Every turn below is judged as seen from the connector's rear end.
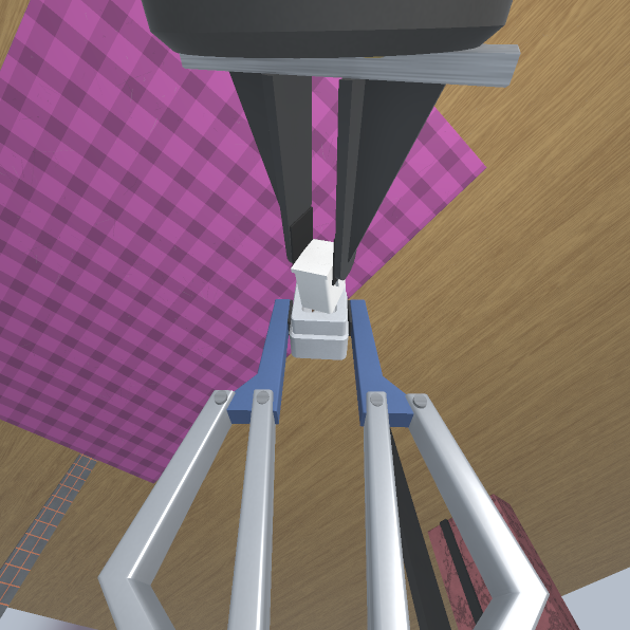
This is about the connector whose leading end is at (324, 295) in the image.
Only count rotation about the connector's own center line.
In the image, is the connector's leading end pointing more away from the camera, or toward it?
Away
